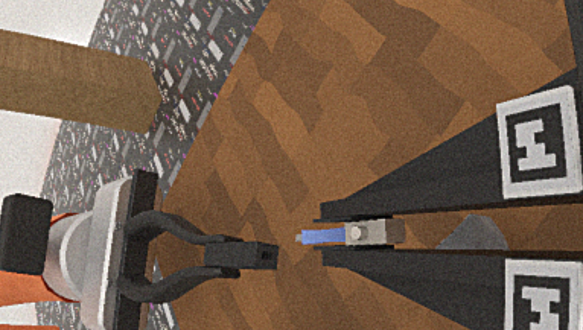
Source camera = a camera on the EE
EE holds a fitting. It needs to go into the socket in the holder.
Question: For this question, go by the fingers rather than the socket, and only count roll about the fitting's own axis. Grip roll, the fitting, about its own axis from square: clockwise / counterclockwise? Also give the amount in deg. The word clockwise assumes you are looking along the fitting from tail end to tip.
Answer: Hard to tell from this view: somewhere between 22° clockwise and 18° counterclockwise. A closer look or another angle would help.

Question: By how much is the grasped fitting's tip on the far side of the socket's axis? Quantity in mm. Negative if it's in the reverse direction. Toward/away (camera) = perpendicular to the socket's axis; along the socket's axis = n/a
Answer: 5

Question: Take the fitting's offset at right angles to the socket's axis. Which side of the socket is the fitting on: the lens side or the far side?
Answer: the far side

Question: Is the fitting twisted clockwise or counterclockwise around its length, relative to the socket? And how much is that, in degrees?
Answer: Can't tell exactly from this view: probably between 0° and 41° counterclockwise. I'd look again from closer, or from another side.

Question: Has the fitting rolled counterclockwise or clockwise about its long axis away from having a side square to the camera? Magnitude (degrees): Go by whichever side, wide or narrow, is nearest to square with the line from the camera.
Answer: Can't tell exactly from this view: somewhere between 26° clockwise and 14° counterclockwise. A closer look or another angle would help.

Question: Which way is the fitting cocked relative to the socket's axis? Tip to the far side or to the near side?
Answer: Far side

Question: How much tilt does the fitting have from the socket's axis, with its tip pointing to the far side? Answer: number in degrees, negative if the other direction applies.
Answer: 5

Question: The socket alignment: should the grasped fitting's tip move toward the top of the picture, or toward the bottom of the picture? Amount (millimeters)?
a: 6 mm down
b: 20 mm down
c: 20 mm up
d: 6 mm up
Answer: a

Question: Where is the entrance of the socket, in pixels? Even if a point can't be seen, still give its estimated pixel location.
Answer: (267, 255)

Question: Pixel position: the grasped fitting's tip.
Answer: (300, 237)

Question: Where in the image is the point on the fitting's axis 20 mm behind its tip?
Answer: (337, 235)

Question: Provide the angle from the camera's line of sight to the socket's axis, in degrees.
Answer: 39

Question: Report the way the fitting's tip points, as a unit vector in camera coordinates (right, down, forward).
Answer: [-0.54, 0.02, 0.84]

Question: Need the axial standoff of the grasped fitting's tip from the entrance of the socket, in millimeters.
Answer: 13

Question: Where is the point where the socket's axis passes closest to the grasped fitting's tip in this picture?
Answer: (290, 255)
